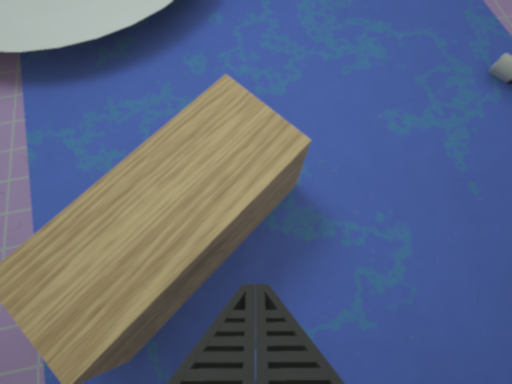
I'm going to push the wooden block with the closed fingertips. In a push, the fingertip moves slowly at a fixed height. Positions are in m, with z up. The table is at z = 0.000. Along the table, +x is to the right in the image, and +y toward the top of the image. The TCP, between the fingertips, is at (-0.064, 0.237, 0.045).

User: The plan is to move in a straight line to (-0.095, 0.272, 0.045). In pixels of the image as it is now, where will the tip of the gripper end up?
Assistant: (181, 208)

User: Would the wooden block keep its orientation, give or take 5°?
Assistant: No.

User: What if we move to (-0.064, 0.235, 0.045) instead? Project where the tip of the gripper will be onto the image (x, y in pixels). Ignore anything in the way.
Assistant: (255, 302)
